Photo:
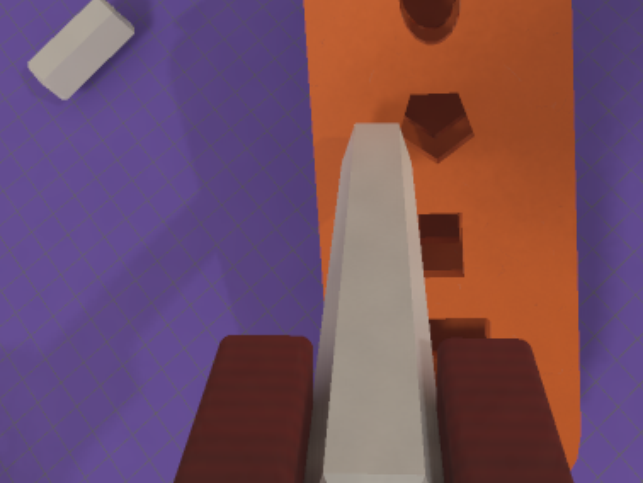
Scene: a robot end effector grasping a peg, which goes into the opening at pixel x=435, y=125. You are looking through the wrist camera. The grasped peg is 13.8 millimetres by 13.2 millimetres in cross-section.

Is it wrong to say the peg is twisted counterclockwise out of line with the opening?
Yes
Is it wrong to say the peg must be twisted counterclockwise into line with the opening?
No
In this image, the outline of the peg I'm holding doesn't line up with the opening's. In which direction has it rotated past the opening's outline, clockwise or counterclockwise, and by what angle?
Clockwise, 3.6°.
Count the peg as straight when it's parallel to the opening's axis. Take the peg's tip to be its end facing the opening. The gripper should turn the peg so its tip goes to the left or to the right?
So the tip goes to the right.
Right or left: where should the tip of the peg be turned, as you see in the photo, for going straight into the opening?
right
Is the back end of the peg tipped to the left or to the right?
right
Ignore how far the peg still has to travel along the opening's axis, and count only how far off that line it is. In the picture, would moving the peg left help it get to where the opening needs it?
No
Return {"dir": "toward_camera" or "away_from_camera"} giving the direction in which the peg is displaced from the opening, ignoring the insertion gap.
{"dir": "away_from_camera"}
